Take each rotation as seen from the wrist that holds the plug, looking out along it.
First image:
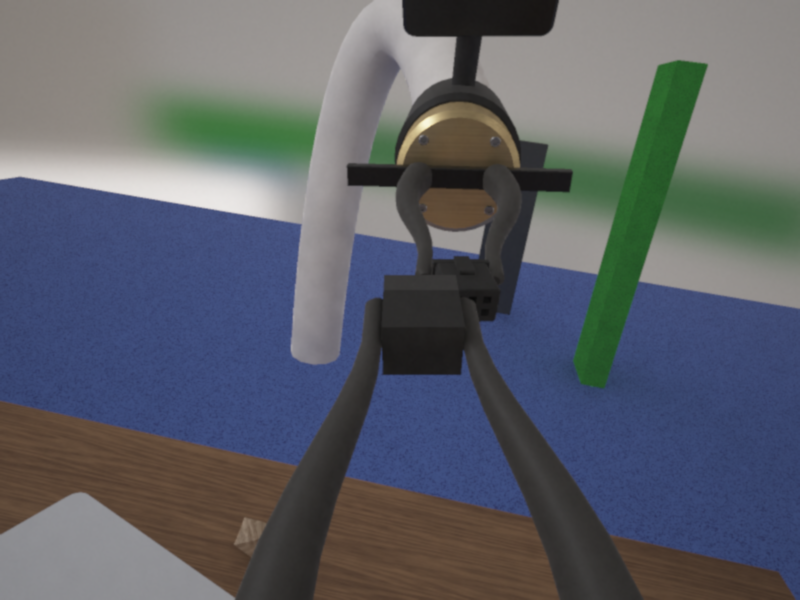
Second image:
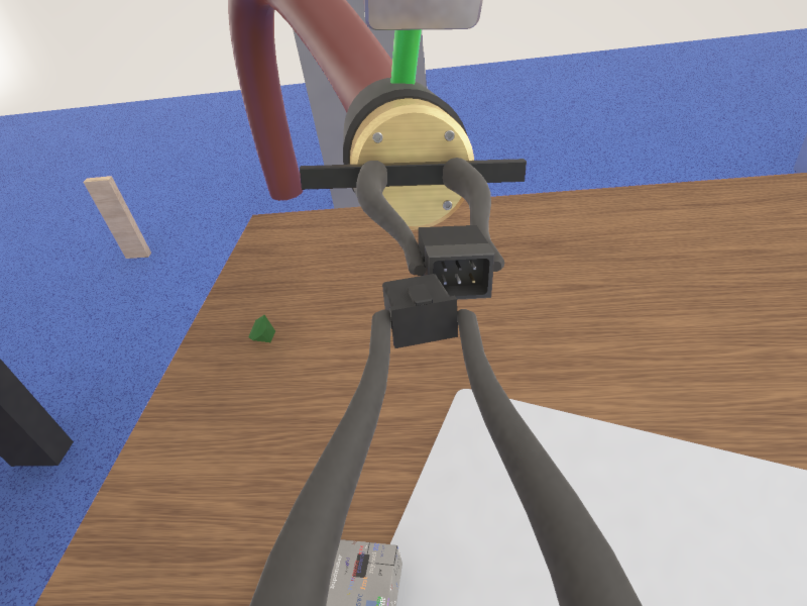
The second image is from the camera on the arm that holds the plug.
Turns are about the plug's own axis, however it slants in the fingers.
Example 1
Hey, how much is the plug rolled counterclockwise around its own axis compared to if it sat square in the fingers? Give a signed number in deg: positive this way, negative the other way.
4
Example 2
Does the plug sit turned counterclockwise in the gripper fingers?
Yes
